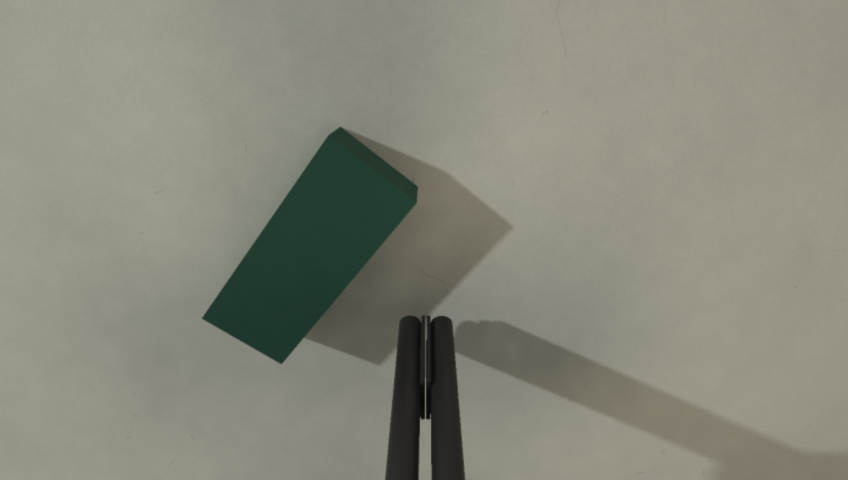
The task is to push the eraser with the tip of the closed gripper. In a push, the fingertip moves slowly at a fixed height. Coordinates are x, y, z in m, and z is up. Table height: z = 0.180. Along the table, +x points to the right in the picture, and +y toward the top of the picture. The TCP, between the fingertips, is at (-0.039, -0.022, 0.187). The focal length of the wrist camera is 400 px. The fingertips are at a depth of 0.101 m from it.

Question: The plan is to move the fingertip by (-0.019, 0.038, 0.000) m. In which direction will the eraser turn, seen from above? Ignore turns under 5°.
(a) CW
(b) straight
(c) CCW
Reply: c

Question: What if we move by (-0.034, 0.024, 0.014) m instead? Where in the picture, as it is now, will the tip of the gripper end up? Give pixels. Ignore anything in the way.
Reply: (250, 277)

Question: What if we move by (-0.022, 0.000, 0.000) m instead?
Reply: (337, 333)
